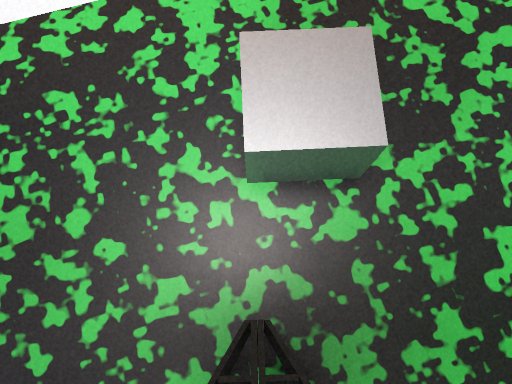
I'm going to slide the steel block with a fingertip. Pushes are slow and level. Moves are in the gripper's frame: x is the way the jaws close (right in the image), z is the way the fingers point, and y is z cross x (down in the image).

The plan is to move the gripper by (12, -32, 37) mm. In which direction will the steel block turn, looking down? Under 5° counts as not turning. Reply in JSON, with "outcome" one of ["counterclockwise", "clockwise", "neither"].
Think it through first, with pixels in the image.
The push goes from (257, 326) to (294, 155).
In the image, it goes mostly up.
The center of mass is at (304, 110). Projected to the push's height, it's at (301, 120).
The push's line passes through the center of mass.
Pushing up, through the center of mass, slides it with almost no turn.
Answer: {"outcome": "neither"}
